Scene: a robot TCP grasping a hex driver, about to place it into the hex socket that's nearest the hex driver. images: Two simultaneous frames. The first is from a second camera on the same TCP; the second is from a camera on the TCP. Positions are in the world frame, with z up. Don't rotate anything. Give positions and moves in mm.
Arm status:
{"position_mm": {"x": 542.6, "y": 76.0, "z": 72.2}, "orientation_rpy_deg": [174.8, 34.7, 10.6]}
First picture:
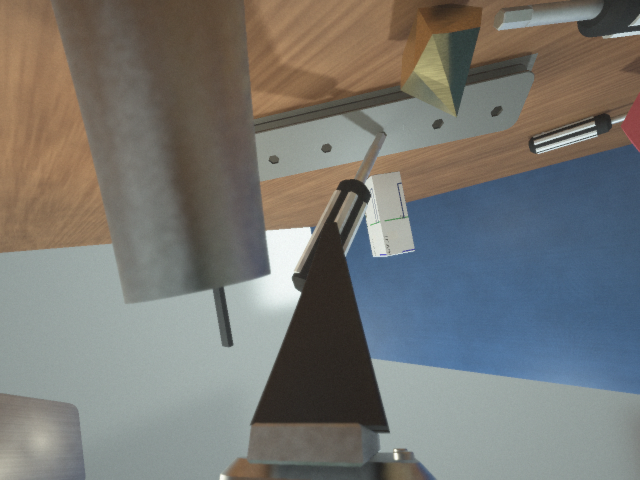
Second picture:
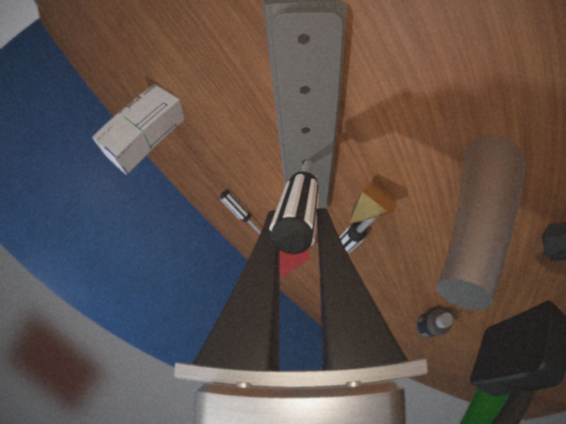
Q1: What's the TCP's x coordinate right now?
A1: 542.6

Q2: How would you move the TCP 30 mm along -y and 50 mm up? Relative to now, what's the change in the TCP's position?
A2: {"x": 0.0, "y": -30.0, "z": 50.0}
